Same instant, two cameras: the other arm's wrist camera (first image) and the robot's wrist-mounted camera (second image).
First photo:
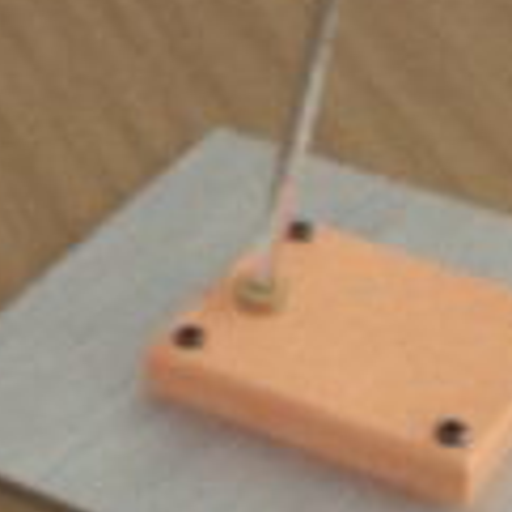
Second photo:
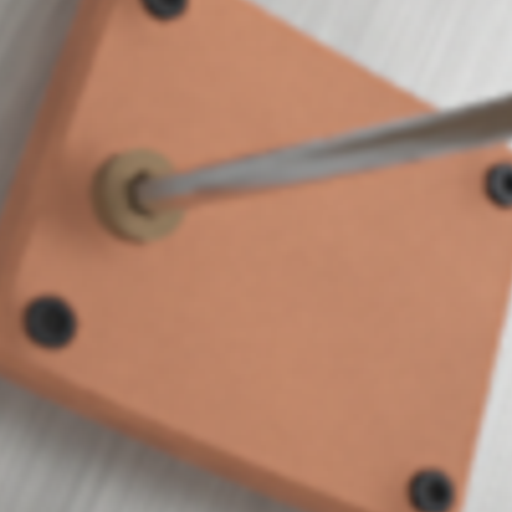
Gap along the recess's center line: 0 mm
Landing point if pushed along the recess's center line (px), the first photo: (262, 284)
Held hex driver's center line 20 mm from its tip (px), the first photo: (285, 180)
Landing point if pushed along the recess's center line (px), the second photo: (148, 195)
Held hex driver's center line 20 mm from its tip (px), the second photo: (271, 170)
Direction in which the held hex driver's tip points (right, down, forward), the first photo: [-0.13, 0.82, 0.56]
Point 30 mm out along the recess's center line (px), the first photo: (269, 123)
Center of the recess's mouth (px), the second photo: (146, 194)
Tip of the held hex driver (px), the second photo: (150, 195)
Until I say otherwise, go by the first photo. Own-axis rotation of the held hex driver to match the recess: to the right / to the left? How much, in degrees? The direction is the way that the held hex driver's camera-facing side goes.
Can't tell exactly from this view: probably between 13.0 degrees left and 21.0 degrees right. I'd look again from closer, or from another side.
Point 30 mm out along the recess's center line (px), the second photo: (297, 151)
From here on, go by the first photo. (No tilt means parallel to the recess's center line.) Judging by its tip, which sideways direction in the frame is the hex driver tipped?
Left
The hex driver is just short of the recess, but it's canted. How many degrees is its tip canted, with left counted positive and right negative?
+8.1°
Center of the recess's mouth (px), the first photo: (261, 284)
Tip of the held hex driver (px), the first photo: (262, 282)
